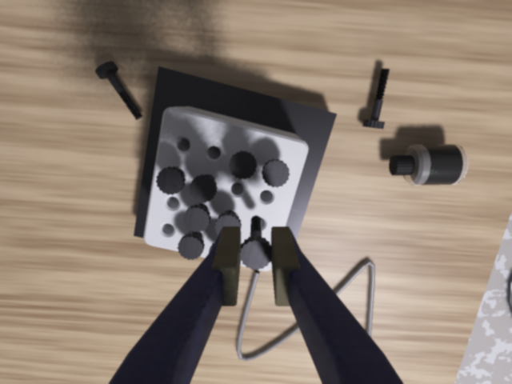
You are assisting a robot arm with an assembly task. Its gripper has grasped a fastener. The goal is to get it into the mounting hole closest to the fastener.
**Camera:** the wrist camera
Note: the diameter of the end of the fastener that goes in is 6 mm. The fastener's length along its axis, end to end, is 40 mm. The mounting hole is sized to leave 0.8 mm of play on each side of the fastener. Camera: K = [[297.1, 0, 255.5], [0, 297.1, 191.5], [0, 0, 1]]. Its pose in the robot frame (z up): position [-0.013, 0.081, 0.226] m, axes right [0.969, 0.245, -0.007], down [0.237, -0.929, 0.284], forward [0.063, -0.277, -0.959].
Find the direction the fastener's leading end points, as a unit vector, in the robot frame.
[-0.01, 0.01, -1.00]
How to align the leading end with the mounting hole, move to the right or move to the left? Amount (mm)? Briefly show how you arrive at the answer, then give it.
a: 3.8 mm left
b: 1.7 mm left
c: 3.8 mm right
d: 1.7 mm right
Leading end at (256, 220), mounting hole at (258, 223)
Gap along the axis ≈ 8.6 mm
Pushed straight in, it lands at (256, 214)
Its miss has a component of 2.8 px to the left
Scale that way ≈ 1.69 px/mm
Offset = 2.8 / 1.69 = 1.7 mm
=> d
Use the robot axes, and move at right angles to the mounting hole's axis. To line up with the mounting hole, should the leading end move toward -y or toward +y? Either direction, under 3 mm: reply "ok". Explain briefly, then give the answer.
Move to the right ≈ 1.7 mm, along [0.97, 0.24, 0.00]
Move further from the camera ≈ 5.8 mm, along [0.24, -0.97, 0.00]
y: 1.7 × 0.24 + 5.8 × -0.97 = -5.2 mm
=> -y
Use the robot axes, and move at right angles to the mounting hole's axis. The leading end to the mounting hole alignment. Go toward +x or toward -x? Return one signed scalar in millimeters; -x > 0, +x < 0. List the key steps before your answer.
Move to the right ≈ 1.7 mm, along [0.97, 0.24, 0.00]
Move further from the camera ≈ 5.8 mm, along [0.24, -0.97, 0.00]
x: 1.7 × 0.97 + 5.8 × 0.24 = 3.0 mm
=> -3.0
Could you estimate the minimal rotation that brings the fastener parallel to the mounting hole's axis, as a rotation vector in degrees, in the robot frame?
[-1, -1, 0]
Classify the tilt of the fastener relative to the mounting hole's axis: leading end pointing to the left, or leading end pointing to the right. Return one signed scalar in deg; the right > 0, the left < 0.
0
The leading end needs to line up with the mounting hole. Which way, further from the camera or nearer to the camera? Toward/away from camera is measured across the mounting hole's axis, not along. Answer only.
Further
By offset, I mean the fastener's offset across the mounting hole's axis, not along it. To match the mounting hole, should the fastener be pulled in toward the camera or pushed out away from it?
Pushed out
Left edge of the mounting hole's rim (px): (252, 223)
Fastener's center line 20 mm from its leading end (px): (256, 235)
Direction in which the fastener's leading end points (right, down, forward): [0.00, -0.30, 0.95]
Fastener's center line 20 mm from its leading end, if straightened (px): (255, 235)
